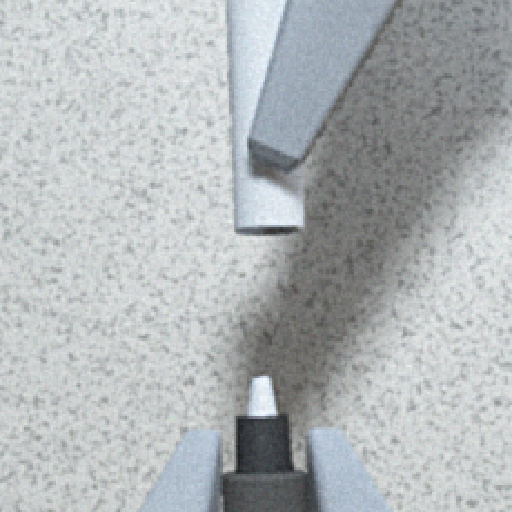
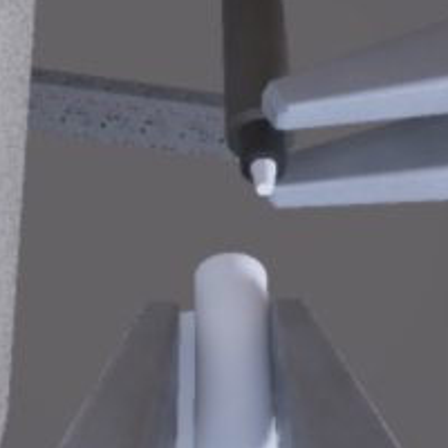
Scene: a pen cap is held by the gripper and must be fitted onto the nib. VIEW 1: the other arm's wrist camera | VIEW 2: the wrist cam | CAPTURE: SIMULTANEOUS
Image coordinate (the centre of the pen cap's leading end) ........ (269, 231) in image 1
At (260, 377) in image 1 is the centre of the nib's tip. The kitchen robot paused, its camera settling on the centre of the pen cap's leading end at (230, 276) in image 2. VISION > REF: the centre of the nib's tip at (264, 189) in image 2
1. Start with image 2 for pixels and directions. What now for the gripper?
Shift the pen cap 7.1 mm to the right and 3.3 mm further from the camera. Then push it straight on.
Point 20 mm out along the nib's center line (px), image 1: (256, 260)
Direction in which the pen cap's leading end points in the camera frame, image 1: [0.04, 1.00, -0.04]
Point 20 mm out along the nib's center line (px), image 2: (269, 263)
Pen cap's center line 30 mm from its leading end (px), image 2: (234, 420)
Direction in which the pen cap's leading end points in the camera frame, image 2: [0.01, -0.68, 0.74]
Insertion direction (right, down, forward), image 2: [0.01, -0.68, 0.74]
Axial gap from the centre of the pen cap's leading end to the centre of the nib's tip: 25.8 mm
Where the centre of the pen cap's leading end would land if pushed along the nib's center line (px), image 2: (227, 178)
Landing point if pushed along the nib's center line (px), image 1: (274, 377)
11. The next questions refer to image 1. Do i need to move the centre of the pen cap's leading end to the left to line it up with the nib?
Yes
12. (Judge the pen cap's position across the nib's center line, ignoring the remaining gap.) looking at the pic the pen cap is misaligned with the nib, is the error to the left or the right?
to the right
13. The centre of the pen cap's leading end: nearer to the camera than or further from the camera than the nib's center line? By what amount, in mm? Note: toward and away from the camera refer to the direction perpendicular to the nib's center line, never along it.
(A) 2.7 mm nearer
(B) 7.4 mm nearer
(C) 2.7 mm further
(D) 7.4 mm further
D
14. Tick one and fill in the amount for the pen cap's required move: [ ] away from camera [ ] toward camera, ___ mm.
Toward camera, 7.4 mm
